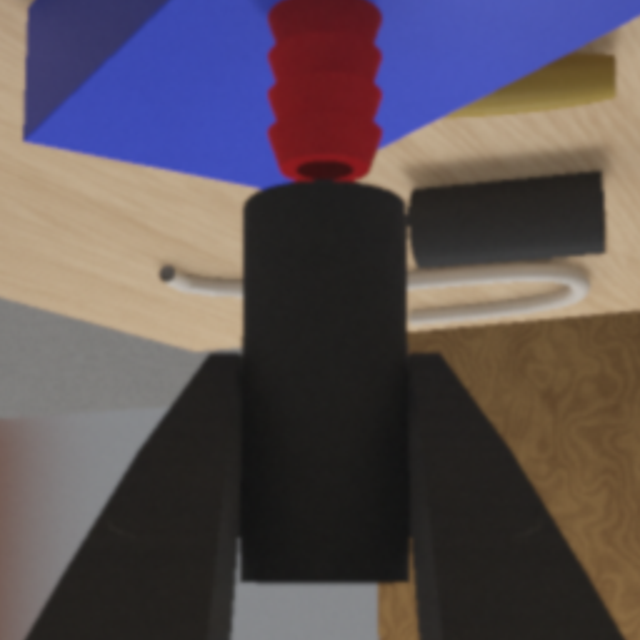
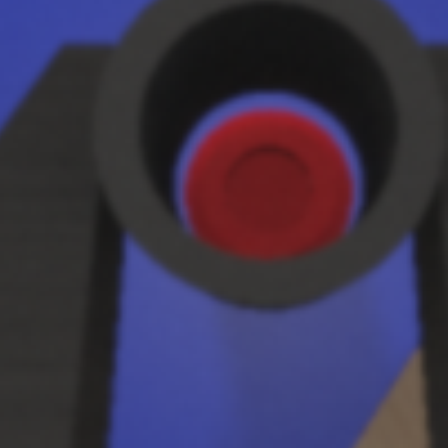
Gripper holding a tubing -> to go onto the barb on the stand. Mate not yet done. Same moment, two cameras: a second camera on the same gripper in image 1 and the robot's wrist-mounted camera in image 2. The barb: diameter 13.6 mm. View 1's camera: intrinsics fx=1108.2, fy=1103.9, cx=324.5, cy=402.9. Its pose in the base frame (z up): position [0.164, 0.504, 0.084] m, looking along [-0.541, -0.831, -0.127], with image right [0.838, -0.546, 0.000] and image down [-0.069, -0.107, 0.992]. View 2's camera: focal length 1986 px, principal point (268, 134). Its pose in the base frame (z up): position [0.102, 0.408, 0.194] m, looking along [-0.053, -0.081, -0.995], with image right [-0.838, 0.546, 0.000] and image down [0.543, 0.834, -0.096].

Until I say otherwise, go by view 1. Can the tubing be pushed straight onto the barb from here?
Yes. It's lined up and straight, so push it straight on.
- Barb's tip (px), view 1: (325, 170)
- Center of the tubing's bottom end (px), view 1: (325, 205)
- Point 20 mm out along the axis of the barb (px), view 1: (325, 339)
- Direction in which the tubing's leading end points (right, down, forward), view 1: [0.00, -0.99, 0.13]
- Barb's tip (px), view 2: (268, 189)
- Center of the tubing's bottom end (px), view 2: (268, 185)
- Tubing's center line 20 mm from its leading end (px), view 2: (268, 163)
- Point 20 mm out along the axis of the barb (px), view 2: (268, 169)
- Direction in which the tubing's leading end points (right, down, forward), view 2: [0.00, 0.10, 1.00]
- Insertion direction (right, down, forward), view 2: [0.00, 0.10, 1.00]
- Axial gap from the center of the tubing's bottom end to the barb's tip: 4.2 mm
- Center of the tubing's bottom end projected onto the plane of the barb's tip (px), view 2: (268, 189)
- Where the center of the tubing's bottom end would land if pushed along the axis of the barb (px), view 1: (325, 170)

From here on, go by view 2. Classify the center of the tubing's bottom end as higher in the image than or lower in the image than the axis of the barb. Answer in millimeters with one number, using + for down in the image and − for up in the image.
0.0
